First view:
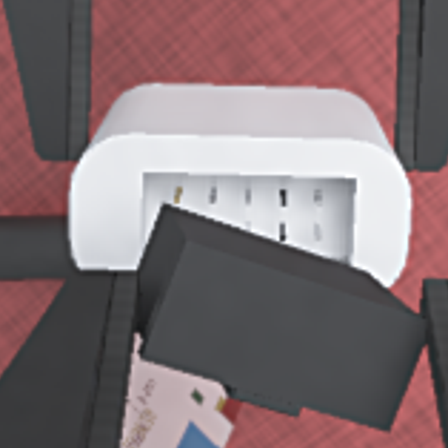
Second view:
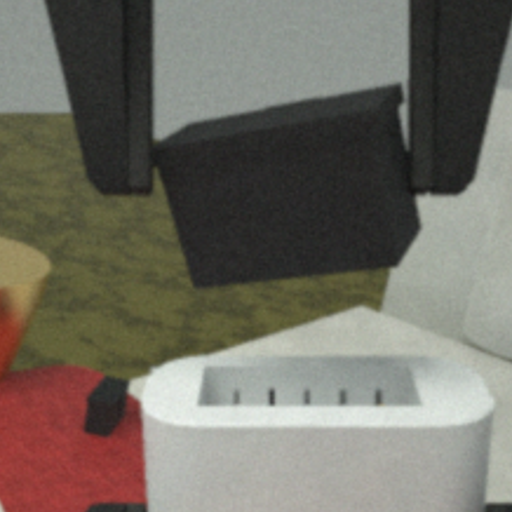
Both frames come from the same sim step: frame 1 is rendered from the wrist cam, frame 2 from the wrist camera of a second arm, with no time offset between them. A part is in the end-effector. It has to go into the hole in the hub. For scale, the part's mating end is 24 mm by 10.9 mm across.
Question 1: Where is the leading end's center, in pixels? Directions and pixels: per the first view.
(248, 285)

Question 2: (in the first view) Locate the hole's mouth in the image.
(248, 223)

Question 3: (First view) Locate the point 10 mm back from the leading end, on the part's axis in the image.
(273, 317)

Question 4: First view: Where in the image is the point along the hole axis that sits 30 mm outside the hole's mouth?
(248, 322)

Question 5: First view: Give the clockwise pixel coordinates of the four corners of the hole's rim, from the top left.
(142, 171), (356, 177), (352, 274), (141, 268)

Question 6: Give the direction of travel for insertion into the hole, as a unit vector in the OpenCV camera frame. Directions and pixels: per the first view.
[0.00, -0.19, 0.98]

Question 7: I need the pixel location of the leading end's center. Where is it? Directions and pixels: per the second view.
(307, 260)

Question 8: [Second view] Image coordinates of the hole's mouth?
(308, 385)

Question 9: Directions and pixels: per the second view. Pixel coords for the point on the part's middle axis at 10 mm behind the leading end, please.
(286, 174)

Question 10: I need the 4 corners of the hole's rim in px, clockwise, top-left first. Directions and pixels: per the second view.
(204, 366), (409, 366), (422, 406), (196, 406)

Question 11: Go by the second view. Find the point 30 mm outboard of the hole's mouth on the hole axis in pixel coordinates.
(311, 119)

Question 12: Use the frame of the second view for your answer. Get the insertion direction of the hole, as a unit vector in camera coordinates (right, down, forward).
[0.00, 0.93, 0.37]

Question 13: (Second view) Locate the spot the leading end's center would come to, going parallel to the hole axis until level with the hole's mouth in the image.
(306, 377)

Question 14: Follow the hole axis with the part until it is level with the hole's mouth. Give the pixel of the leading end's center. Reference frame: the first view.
(248, 242)

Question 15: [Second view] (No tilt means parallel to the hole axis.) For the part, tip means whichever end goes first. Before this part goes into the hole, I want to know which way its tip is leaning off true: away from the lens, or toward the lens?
Away from the lens

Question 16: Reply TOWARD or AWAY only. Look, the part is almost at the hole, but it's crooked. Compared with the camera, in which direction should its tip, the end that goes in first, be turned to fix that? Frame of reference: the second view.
TOWARD

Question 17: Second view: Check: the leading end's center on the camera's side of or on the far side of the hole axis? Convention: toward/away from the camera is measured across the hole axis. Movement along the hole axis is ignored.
Far side

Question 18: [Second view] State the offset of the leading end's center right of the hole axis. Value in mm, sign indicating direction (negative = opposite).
-0.2

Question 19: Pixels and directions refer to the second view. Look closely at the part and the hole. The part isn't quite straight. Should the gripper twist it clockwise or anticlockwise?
anticlockwise

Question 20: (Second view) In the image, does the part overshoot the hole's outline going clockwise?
Yes.

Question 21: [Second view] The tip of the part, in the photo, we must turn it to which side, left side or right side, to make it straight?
left

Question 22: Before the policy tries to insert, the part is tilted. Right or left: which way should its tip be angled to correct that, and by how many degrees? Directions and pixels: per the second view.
Left, 13.9 degrees

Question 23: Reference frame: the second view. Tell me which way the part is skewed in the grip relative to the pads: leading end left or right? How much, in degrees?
Right, 14.0 degrees

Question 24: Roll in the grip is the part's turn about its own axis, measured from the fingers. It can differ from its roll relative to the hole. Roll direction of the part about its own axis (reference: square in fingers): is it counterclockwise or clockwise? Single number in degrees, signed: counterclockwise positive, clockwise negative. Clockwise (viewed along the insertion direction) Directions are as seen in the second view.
-20.4

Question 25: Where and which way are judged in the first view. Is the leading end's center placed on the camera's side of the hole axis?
No
